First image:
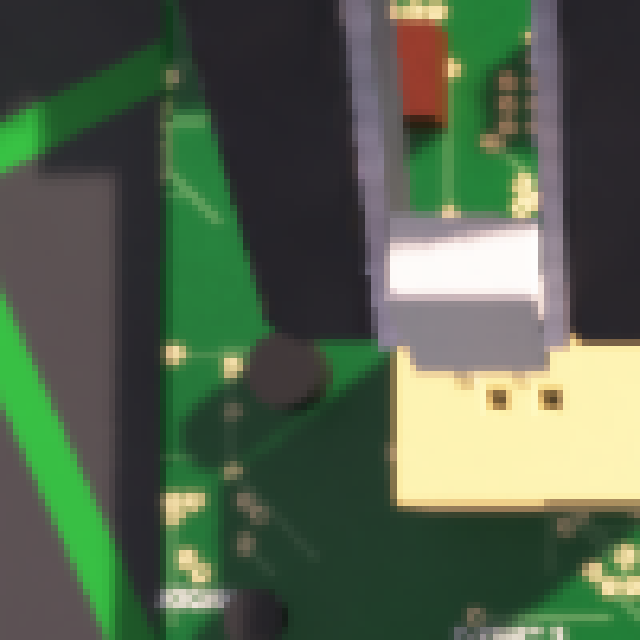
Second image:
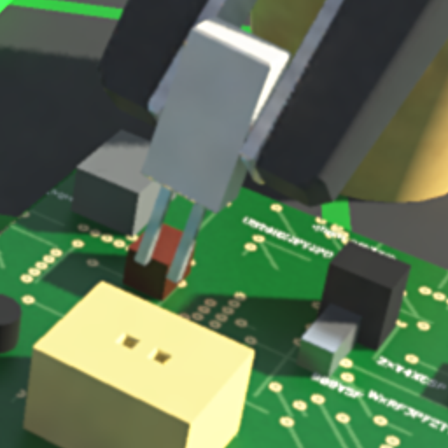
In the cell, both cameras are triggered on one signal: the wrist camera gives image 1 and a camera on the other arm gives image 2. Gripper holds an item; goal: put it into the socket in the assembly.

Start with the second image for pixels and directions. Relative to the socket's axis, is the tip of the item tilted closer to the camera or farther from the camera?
closer
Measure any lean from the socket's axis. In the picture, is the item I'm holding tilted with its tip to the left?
Yes
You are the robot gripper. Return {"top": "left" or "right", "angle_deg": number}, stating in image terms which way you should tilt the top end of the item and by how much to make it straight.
{"top": "left", "angle_deg": 9.2}
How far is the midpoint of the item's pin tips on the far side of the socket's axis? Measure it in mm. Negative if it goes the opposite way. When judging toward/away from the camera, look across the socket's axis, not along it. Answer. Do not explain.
0
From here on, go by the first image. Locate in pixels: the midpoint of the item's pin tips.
x=495, y=381
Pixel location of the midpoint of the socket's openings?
x=522, y=399
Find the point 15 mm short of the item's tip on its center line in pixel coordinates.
x=475, y=310
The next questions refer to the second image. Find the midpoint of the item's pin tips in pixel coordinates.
x=157, y=269
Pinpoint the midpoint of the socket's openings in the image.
x=144, y=348
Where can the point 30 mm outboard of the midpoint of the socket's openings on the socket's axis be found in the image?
x=188, y=83
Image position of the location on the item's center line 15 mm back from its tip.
x=207, y=134
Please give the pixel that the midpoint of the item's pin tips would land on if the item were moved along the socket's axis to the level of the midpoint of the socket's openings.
x=144, y=348
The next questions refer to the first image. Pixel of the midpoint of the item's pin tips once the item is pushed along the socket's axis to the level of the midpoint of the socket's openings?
x=522, y=398
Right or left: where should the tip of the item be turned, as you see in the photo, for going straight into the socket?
right
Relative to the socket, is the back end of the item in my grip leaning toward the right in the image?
Yes
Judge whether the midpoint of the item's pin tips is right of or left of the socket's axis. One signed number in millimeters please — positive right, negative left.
0
